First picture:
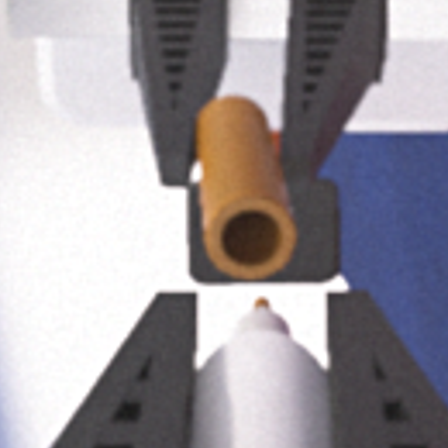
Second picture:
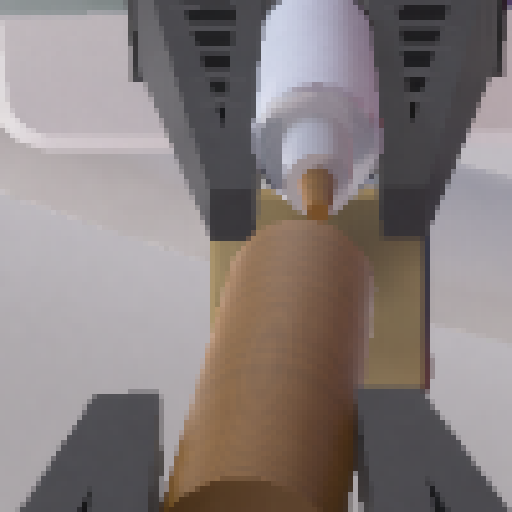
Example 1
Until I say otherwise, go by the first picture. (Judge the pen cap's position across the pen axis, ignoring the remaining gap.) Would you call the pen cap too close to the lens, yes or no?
No
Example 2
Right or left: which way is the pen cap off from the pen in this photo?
It's off to the left.
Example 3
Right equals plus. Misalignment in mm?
-1.3 mm
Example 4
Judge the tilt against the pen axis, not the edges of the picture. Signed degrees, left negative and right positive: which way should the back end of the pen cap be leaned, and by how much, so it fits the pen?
+4°
